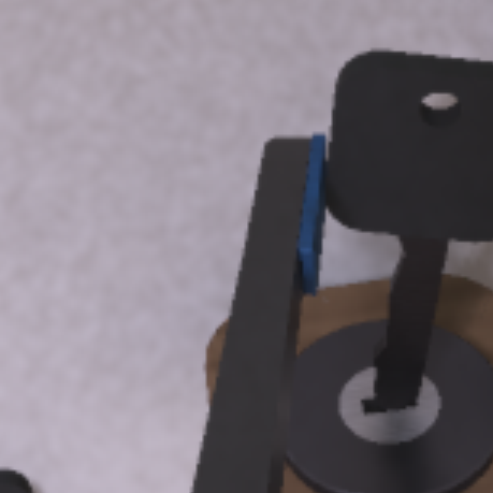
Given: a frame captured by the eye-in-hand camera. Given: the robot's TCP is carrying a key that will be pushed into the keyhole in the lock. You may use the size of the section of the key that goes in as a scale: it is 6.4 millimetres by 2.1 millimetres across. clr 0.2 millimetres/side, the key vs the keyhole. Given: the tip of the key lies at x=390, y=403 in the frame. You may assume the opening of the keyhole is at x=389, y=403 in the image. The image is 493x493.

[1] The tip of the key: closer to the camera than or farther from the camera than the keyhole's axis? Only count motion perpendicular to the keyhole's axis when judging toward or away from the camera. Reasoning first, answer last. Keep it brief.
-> Tip at x=390, y=403, keyhole at x=389, y=403
Gap along the axis ≈ 1.2 mm
Pushed straight in, it lands at x=390, y=409
Its miss has a component of 6.7 px closer to the camera
Scale that way ≈ 6.38 px/mm
Offset = 6.7 / 6.38 = 1.1 mm
Answer: Closer
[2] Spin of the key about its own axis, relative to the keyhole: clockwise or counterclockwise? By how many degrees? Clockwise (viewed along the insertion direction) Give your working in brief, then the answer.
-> Across its tip, its midline runs from x=382, y=402 to x=397, y=404
Matched to the keyhole, that would run from x=382, y=404 to x=397, y=402
So it's rolled about 12° clockwise
Answer: 12° clockwise
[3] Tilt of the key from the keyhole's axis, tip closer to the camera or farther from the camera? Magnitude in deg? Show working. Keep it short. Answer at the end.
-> If it were straight, the key would be seen about 38° from end-on
It's seen about 40° from end-on
Its tail end leans 40 - 38 = 2° farther from the camera, so its tip points closer to the camera
Answer: 2° closer
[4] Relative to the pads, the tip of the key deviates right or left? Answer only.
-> Left
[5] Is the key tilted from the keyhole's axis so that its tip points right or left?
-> Left
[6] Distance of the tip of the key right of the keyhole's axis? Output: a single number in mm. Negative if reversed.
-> +0.1
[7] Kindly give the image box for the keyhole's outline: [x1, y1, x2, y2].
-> [360, 390, 418, 415]
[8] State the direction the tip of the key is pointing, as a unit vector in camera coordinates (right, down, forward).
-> [-0.13, 0.77, 0.62]
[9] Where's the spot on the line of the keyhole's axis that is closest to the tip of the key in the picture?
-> x=389, y=396
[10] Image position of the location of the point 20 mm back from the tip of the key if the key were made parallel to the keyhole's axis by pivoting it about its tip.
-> x=385, y=290
